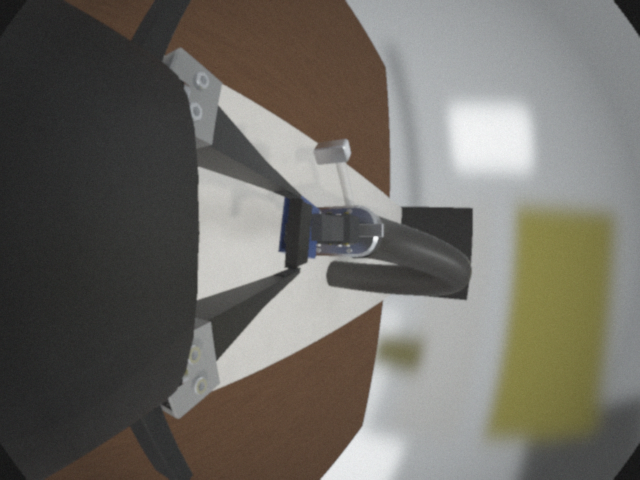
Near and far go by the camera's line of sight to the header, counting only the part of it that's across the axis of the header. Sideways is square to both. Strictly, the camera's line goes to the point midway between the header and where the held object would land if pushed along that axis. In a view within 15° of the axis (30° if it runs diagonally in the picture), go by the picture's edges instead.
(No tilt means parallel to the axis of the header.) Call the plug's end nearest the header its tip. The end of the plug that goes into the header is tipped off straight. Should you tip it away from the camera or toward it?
toward
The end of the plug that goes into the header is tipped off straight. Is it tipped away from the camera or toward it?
away
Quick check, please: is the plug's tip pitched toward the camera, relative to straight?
No
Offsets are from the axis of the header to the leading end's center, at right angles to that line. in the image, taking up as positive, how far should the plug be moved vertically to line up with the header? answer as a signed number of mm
+2.0 mm
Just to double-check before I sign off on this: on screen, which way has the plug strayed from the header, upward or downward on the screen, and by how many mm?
Downward, 2.0 mm
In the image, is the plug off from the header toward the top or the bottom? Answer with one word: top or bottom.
bottom
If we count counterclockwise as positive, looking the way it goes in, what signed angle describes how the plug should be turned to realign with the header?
5°
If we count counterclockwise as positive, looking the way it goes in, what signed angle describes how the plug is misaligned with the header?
-5°
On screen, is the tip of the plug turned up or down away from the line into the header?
up
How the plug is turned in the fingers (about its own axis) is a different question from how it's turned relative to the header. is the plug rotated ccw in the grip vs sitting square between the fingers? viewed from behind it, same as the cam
no
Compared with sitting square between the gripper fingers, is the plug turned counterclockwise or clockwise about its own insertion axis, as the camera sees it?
Clockwise
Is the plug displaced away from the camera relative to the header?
No
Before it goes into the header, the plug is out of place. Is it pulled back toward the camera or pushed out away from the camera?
Pulled back
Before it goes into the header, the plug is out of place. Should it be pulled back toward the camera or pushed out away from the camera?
Pushed out
